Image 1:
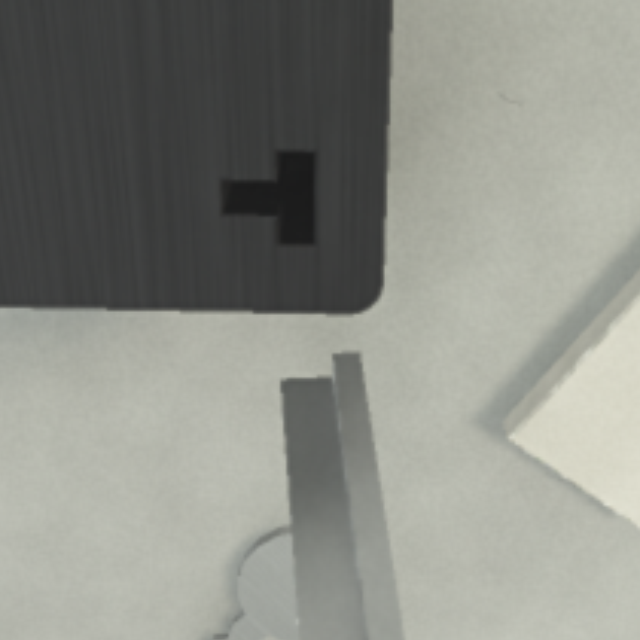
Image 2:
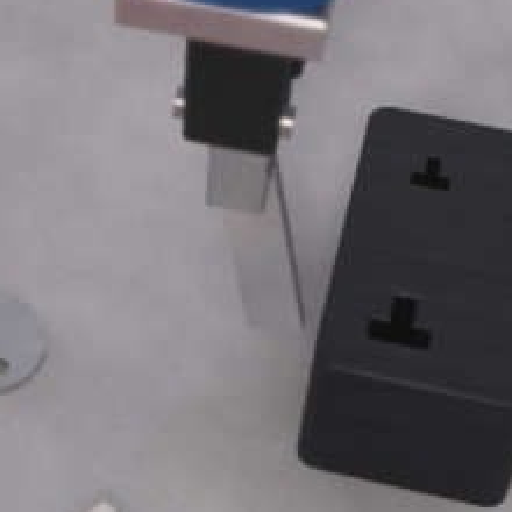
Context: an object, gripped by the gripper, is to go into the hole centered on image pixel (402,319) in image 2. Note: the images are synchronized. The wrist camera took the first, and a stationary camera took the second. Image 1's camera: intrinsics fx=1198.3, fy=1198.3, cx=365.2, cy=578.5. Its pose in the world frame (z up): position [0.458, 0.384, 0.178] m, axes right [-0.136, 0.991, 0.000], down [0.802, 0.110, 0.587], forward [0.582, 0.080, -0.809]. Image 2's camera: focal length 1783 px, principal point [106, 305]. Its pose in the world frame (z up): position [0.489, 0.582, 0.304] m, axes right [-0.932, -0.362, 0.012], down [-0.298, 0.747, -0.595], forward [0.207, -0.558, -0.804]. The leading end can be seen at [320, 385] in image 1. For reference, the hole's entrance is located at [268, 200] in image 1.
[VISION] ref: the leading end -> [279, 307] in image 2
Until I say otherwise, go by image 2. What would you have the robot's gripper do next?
Swing the object's tail end 10.3 degrees to the right and 5.5 degrees further from the camera, pivoting on its leading end. Shift the object 22 mm to the right and 6 mm further from the camera. Then slide it straight in.
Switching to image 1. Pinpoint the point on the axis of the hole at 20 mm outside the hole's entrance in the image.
[256, 262]
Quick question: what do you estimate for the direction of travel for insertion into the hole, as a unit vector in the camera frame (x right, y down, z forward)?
[0.00, -0.59, 0.81]
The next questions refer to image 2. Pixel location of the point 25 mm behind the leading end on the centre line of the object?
[264, 229]
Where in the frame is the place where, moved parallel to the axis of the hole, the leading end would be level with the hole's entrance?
[278, 319]
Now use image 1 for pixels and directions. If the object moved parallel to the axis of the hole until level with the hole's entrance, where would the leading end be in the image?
[321, 372]
